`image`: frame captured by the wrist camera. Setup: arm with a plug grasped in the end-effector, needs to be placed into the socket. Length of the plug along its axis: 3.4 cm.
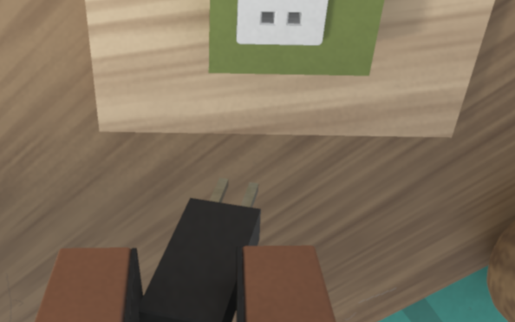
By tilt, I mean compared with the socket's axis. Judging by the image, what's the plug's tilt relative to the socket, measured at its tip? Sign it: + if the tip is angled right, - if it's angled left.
14°
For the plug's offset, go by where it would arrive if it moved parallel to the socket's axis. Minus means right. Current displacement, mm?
9.5 mm
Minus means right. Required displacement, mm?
-9.5 mm
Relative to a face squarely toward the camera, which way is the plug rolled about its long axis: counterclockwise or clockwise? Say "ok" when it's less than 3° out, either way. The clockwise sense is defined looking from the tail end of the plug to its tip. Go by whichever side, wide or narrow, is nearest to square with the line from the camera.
Counterclockwise
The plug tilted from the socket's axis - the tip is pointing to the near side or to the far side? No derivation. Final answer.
Far side
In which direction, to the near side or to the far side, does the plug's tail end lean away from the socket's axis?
Near side
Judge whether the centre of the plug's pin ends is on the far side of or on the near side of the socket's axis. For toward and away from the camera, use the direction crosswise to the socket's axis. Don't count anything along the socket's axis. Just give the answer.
Far side
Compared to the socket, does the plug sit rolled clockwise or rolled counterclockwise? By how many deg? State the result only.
Counterclockwise, 2°
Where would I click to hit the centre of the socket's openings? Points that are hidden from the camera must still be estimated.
(281, 18)
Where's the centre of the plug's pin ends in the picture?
(238, 184)
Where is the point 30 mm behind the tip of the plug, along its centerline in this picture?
(187, 311)
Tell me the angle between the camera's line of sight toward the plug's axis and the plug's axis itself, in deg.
38°
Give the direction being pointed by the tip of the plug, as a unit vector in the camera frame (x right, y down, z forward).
[0.25, -0.58, 0.77]
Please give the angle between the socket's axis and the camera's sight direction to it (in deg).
32°
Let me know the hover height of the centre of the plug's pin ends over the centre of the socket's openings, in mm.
36.5 mm
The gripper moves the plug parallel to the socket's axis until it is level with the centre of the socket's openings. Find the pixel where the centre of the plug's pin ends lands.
(234, 56)
